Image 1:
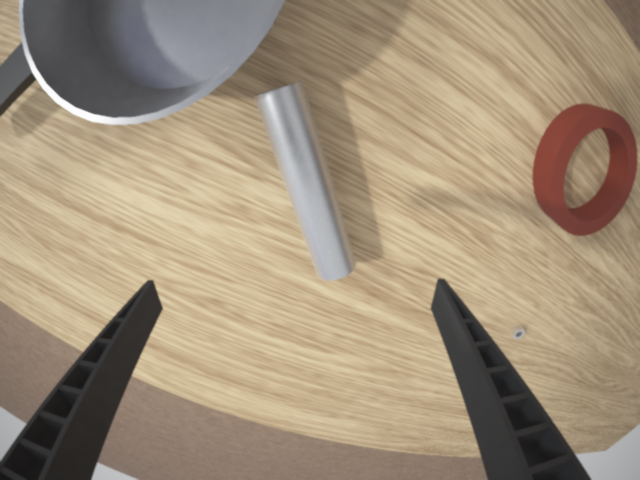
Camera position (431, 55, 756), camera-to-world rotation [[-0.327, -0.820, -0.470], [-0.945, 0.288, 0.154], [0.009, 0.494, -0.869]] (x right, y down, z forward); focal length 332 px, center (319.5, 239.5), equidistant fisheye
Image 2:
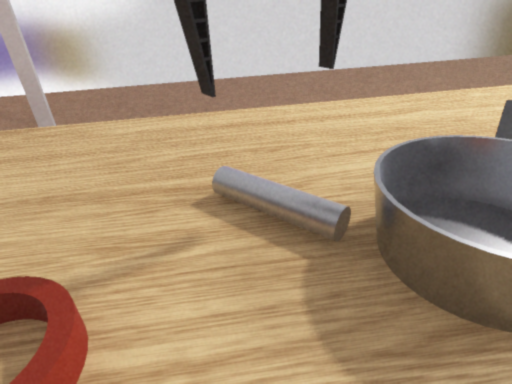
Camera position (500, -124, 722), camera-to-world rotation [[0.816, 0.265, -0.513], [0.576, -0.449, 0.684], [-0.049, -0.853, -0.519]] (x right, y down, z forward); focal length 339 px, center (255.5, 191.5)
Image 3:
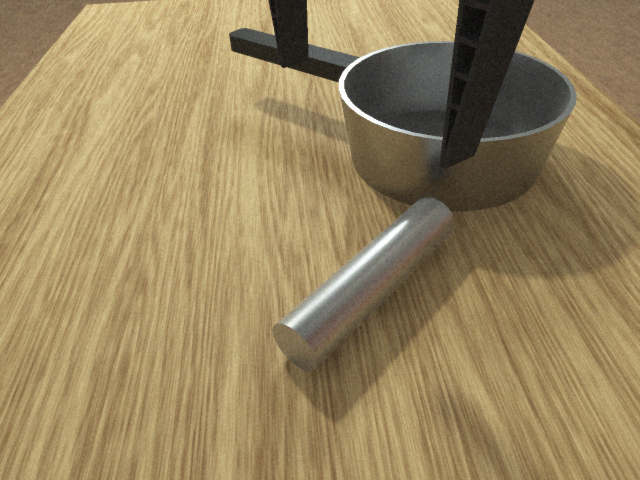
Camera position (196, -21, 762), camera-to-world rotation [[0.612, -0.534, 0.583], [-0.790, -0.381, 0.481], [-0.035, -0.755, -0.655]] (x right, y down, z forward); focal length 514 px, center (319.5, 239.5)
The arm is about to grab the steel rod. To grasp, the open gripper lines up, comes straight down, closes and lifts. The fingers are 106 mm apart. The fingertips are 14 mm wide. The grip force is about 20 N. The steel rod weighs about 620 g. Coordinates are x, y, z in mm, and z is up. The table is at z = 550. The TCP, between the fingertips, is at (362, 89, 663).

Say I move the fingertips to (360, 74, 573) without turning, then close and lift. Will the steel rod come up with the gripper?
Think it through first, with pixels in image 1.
Open fingertips: (239, 197) and (414, 195)
Their height above the table: 23 mm
Way in: clear.
The fingers overlap it by 6 mm from their tips.
They meet a corner or a slope.
That's too steep for friction to hold.
Answer: No

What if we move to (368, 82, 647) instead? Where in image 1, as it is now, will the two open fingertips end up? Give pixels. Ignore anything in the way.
(179, 255) and (438, 252)

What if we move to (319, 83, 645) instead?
(231, 334) and (446, 329)
